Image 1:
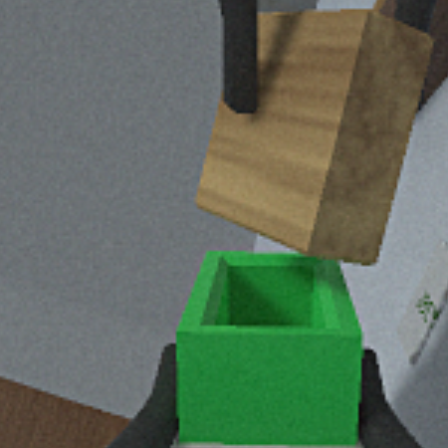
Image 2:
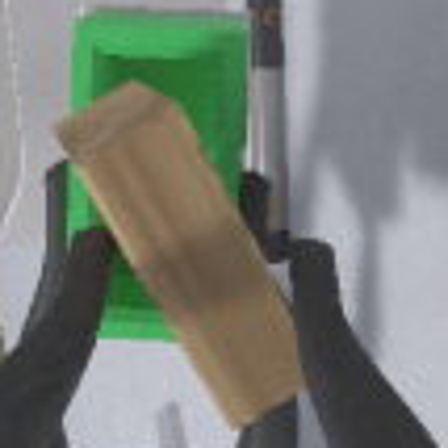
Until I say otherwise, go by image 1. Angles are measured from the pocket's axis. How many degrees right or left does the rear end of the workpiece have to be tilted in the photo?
12.8° left.

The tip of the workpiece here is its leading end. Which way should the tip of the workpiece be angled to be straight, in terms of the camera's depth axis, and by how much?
Away from the camera, 5.6°

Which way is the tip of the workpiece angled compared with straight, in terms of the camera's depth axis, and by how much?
Toward the camera, 5.6°
